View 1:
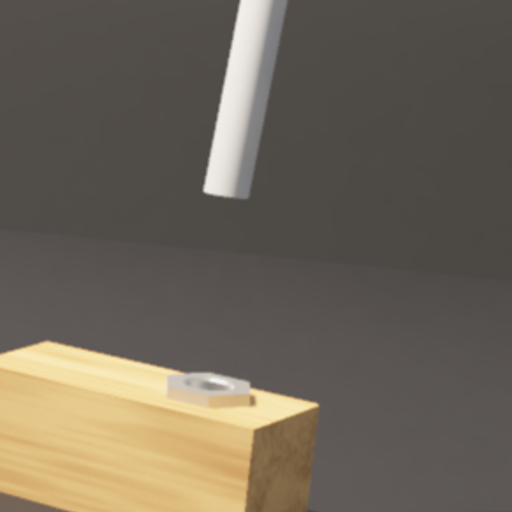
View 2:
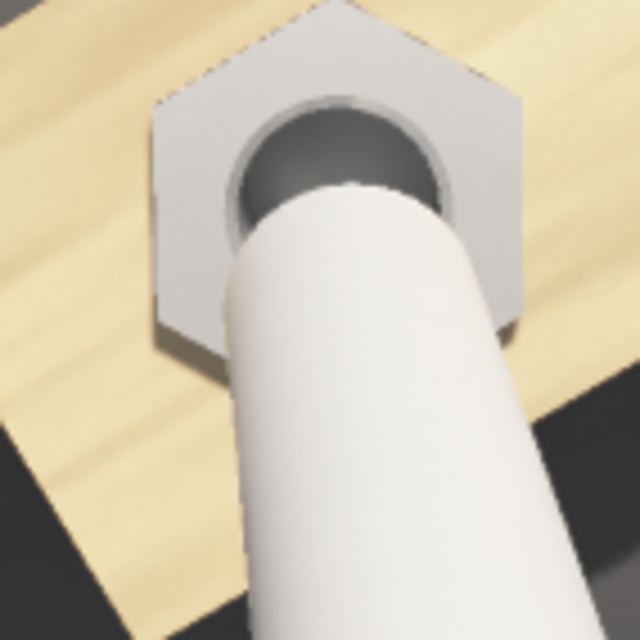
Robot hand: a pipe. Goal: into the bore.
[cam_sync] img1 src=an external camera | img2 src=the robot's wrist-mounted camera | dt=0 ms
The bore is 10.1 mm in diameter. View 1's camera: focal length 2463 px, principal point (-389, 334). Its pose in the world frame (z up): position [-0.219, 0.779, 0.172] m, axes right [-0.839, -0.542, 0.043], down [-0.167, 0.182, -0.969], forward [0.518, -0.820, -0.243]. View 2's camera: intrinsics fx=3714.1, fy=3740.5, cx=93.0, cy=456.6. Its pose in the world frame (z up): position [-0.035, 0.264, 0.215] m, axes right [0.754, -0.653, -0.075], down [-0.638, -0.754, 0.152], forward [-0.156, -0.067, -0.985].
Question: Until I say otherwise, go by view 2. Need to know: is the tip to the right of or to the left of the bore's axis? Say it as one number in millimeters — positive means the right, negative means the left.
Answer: 0.9
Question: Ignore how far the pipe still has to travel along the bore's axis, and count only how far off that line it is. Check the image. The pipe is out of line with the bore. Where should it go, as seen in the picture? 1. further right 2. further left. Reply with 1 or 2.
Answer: 2
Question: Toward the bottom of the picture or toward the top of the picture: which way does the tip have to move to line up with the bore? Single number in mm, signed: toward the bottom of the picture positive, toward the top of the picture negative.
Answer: 0.1
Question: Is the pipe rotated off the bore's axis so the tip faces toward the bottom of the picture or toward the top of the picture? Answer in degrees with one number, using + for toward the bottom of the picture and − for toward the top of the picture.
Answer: -8
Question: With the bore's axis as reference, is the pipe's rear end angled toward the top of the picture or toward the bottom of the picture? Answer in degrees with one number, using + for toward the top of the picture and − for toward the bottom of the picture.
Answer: -8
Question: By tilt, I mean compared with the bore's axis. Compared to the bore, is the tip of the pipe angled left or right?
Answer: Left.
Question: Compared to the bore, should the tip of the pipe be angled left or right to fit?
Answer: Right.
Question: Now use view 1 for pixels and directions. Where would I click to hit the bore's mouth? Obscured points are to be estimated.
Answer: (208, 384)
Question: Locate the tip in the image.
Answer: (226, 195)
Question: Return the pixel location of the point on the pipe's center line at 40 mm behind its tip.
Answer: (261, 15)
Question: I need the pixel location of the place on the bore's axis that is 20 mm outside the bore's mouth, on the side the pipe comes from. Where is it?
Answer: (217, 297)
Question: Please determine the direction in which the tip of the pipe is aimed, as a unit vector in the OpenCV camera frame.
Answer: [-0.16, 0.98, 0.14]
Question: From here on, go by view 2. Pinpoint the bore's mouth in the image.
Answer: (338, 210)
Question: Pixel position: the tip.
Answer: (350, 310)
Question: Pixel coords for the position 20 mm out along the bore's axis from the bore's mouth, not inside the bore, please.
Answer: (334, 251)
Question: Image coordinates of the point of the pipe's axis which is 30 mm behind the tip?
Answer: (405, 561)
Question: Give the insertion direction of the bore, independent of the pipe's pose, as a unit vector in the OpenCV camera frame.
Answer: [0.07, -0.15, 0.99]
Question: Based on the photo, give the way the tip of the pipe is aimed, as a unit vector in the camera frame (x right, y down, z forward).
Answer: [0.01, -0.29, 0.96]
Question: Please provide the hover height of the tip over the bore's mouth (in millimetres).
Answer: 43.1 mm
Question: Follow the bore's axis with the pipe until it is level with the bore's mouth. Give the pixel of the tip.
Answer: (356, 209)
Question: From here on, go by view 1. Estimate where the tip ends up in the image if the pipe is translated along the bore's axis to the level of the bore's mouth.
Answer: (206, 382)
